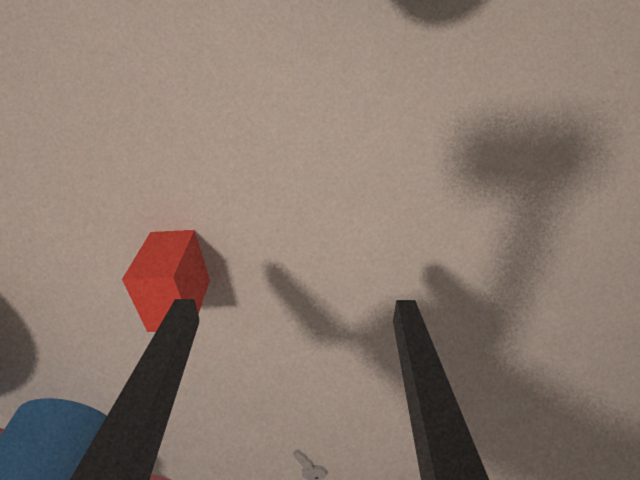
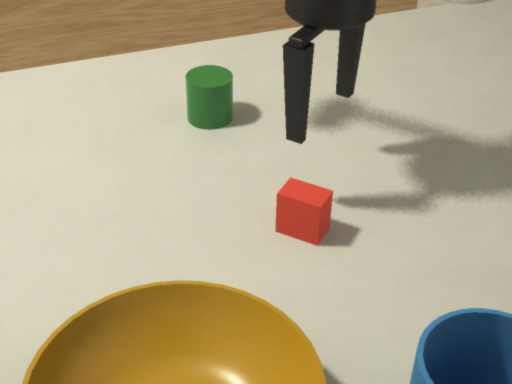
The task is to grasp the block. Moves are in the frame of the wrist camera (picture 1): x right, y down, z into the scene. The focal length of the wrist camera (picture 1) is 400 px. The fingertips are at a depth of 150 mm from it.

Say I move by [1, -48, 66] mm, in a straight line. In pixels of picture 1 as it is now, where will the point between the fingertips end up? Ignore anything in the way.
[304, 198]

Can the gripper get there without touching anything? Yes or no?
No

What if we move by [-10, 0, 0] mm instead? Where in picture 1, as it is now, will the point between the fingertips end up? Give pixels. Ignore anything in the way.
[269, 309]

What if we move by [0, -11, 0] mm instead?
[295, 280]

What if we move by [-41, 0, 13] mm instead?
[197, 304]

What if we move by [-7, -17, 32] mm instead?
[284, 259]

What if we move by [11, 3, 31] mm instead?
[323, 305]

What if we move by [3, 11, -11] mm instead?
[302, 345]

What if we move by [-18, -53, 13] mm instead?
[253, 172]

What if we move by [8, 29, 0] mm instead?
[316, 387]
